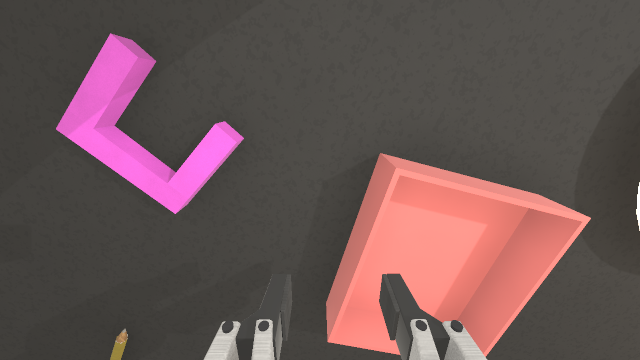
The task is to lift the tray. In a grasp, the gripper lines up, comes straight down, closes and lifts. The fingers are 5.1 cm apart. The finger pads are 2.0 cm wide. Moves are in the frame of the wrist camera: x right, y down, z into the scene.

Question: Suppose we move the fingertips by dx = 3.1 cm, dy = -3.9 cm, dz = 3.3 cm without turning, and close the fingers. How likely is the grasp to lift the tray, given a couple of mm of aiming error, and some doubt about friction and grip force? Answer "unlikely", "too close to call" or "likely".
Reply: likely

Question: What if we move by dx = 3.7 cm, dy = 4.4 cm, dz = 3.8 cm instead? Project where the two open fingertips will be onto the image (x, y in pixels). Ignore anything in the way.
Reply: [348, 323] and [417, 323]

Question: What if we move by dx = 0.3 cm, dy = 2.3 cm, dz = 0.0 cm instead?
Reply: [297, 327] and [386, 327]

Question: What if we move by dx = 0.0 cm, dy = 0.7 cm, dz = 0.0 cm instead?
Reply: [291, 299] and [380, 299]

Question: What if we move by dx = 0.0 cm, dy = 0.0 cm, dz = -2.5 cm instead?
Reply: [285, 313] and [394, 313]

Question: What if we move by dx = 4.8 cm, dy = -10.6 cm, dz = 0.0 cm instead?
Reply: [375, 103] and [464, 103]

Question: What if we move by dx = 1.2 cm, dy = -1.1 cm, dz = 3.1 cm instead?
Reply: [313, 251] and [385, 251]

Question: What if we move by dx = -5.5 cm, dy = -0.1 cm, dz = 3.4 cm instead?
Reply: [221, 263] and [292, 263]

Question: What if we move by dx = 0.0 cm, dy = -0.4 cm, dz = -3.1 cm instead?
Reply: [282, 312] and [399, 312]
